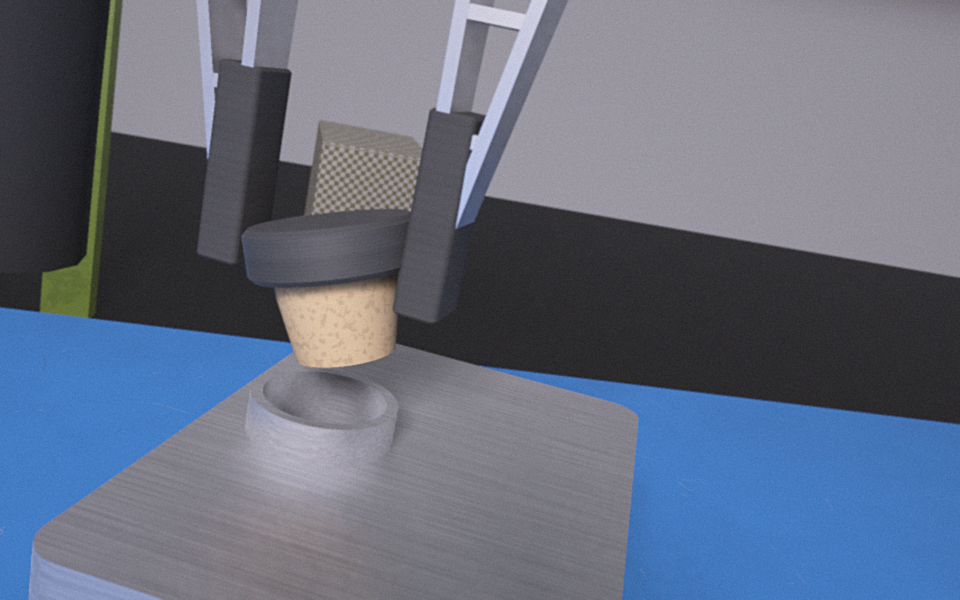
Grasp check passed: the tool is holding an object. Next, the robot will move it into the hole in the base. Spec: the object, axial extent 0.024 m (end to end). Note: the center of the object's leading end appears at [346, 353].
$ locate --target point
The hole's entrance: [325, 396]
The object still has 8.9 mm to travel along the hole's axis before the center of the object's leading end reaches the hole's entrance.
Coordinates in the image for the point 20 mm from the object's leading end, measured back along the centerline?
[332, 240]
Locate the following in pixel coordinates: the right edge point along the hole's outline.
[386, 405]
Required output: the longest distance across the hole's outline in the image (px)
125 px
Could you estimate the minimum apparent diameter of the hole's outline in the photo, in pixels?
50 px
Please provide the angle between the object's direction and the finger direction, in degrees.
17.4°
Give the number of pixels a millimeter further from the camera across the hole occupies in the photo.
2.3
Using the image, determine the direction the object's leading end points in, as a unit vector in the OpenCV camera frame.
[0.09, 0.98, 0.20]
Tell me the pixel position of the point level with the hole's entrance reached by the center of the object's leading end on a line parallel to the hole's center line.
[338, 399]
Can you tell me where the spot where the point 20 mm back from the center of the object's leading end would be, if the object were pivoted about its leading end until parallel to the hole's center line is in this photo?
[365, 244]
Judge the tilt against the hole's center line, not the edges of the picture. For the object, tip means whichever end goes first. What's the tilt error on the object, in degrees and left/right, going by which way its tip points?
16.3° right
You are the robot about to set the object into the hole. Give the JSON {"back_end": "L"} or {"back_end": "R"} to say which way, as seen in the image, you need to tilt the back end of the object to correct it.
{"back_end": "R"}
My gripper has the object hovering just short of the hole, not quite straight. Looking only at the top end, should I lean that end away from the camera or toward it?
Toward the camera.
